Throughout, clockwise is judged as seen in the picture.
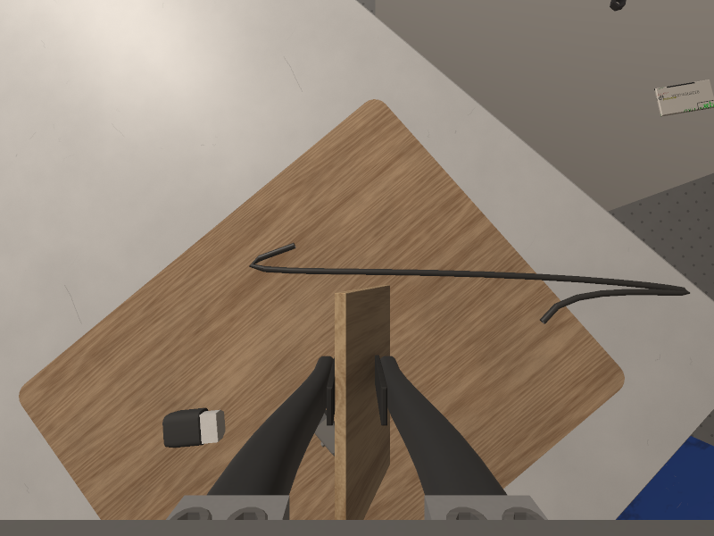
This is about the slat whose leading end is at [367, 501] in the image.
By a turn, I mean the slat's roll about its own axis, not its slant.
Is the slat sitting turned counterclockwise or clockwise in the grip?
clockwise
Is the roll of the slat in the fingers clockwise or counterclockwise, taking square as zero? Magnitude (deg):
clockwise, 19 degrees
